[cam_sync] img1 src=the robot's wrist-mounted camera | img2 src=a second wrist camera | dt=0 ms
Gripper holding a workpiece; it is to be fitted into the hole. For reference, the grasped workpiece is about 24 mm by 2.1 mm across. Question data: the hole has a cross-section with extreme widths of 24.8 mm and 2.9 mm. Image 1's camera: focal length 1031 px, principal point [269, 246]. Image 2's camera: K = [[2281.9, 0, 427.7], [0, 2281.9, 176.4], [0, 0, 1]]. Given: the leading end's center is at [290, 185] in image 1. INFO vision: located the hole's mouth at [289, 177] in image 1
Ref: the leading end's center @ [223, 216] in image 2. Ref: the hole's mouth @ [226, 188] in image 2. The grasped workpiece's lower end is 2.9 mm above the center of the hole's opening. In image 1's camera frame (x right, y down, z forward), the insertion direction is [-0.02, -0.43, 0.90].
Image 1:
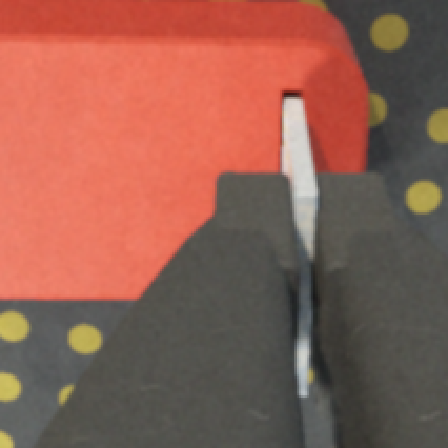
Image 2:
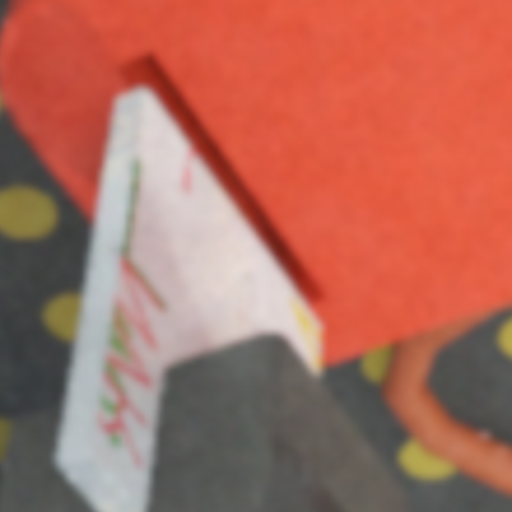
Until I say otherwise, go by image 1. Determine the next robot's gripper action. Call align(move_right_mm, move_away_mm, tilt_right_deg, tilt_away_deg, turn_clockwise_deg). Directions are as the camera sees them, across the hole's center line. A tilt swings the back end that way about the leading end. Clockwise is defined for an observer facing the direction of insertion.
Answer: align(0.0, 0.0, 0, 0, 0)
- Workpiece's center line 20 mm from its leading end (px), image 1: [296, 250]
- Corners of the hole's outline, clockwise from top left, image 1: [280, 89], [303, 89], [296, 259], [276, 259]
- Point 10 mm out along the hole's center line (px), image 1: [292, 206]
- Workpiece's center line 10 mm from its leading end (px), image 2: [212, 319]
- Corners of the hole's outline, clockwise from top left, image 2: [113, 66], [152, 50], [329, 299], [293, 312]
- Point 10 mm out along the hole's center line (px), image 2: [215, 288]
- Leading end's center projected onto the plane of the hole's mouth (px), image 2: [226, 188]
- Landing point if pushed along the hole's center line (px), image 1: [289, 177]
